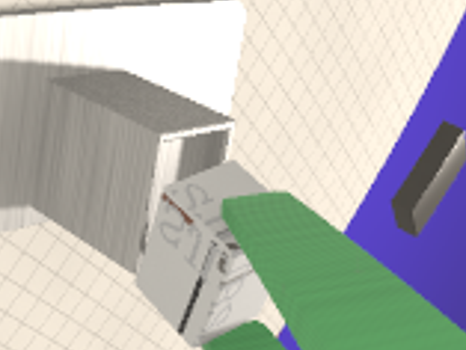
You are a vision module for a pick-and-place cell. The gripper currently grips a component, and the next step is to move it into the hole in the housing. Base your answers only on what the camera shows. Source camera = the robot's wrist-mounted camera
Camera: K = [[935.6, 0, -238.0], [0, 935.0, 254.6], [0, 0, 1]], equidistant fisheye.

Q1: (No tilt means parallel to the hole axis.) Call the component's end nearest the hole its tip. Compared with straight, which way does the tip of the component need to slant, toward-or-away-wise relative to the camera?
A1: Away from the camera
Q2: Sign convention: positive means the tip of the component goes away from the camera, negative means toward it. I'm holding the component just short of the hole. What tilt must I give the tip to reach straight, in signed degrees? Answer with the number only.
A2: 7
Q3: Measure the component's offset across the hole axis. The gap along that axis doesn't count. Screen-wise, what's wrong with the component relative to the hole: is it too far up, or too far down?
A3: It's too far down on the screen.
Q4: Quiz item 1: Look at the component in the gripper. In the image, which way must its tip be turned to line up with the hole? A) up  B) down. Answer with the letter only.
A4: B
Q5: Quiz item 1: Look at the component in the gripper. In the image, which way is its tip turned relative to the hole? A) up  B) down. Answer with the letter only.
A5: A
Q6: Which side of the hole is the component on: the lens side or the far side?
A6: the lens side
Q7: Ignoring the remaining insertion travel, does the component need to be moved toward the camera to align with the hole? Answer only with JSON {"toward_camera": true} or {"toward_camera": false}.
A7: {"toward_camera": false}
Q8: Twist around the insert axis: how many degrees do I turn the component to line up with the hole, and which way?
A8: 9°, clockwise
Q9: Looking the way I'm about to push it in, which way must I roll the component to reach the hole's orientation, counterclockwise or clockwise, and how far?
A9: Clockwise, 9°.
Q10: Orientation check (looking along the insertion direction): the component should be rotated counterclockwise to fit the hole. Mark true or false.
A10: False
